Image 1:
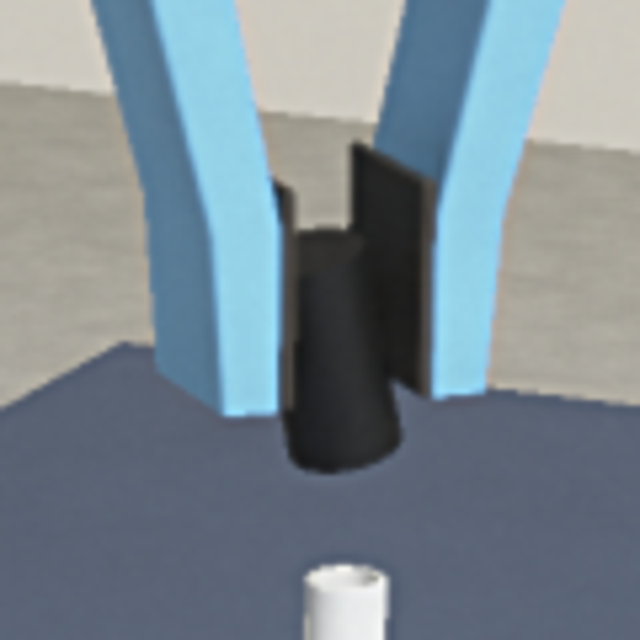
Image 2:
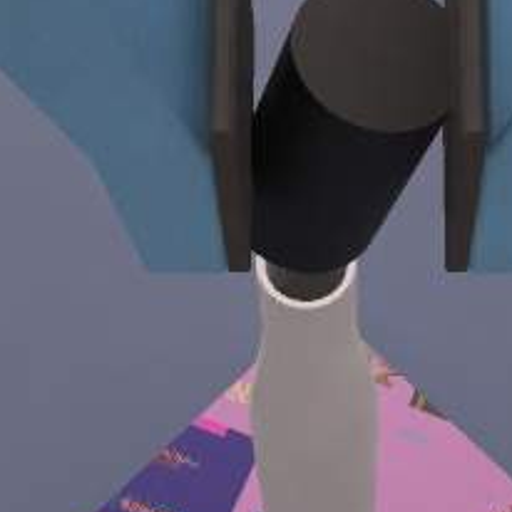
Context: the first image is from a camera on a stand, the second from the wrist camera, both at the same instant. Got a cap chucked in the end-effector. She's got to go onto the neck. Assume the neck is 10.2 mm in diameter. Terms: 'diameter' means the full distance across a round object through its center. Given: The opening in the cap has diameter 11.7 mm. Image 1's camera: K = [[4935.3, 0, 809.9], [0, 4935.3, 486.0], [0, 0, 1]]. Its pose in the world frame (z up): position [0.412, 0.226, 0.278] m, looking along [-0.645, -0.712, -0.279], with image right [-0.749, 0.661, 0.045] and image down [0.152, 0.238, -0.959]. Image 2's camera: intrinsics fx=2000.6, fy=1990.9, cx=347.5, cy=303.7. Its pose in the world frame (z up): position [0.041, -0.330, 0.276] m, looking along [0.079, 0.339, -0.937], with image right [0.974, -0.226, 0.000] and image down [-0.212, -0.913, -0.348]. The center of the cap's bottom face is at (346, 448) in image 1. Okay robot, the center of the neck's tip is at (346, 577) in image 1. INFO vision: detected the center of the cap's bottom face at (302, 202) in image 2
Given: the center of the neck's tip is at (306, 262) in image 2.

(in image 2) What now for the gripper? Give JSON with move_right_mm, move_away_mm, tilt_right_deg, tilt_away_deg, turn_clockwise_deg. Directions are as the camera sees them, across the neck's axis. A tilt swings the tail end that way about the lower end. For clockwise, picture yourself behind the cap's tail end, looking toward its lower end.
{"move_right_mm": 0.1, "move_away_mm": 0.7, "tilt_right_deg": -15, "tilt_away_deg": -3, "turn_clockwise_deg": 0}
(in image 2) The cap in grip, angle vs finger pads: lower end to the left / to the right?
Left
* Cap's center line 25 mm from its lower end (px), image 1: (309, 269)
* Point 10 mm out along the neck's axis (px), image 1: (347, 502)
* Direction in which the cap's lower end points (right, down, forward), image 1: [0.14, 0.89, 0.44]
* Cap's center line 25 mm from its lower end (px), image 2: (372, 66)
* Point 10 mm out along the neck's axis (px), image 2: (304, 224)
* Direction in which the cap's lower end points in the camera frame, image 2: [-0.25, 0.40, 0.88]
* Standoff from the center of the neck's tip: 17.0 mm
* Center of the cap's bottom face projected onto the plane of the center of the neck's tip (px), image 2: (306, 269)
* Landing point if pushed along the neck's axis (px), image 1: (344, 576)
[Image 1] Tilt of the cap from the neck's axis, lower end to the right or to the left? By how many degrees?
Right, 12°
